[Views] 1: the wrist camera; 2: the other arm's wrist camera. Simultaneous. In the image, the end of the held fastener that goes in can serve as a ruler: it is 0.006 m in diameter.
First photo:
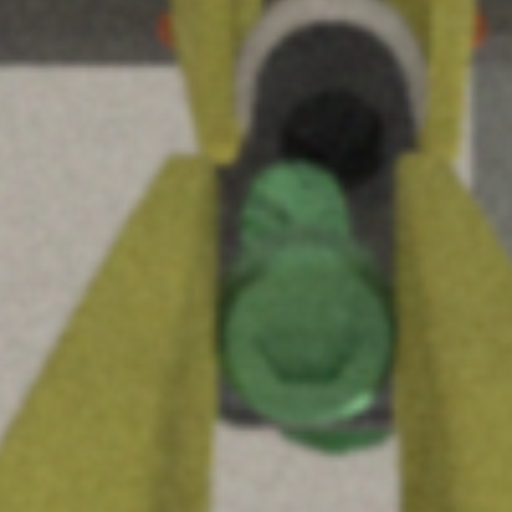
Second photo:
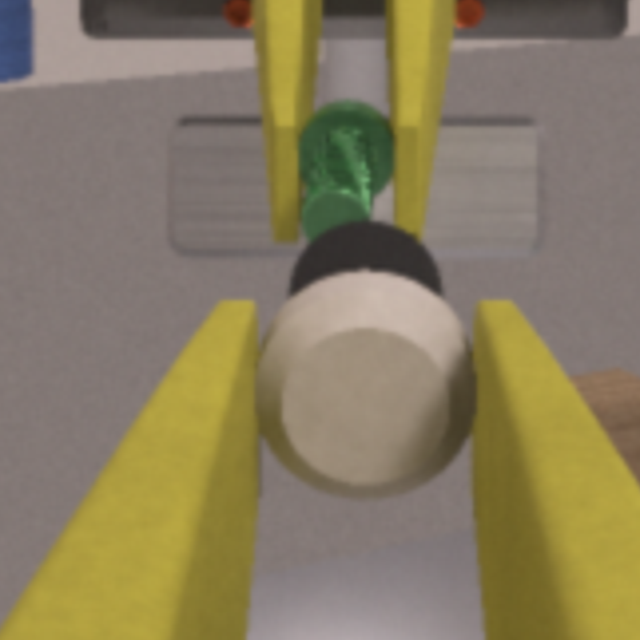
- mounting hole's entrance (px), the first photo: (333, 143)
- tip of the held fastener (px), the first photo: (293, 210)
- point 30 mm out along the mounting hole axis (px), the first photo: (337, 254)
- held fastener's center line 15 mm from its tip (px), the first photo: (301, 278)
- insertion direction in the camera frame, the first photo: [0.04, -0.29, 0.96]
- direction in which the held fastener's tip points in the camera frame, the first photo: [0.00, -0.30, 0.95]
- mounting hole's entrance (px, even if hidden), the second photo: (365, 293)
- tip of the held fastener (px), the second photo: (335, 222)
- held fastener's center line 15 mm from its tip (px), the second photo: (343, 176)
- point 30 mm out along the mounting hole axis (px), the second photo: (365, 191)
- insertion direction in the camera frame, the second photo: [0.00, 0.36, -0.93]
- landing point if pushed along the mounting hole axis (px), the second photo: (331, 301)
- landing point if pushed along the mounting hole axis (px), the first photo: (295, 134)

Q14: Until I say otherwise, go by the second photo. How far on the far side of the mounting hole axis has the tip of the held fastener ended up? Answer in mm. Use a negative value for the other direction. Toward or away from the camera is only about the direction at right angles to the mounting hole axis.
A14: 0.6

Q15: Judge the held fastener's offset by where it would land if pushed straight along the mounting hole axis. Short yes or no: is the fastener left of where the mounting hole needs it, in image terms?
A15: Yes

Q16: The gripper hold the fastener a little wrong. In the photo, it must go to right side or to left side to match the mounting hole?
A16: Right side

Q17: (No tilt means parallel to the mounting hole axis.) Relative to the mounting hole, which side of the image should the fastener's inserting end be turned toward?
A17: Right

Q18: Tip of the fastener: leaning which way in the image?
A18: Left

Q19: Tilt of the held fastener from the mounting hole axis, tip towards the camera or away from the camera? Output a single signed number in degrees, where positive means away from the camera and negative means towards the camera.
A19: 1
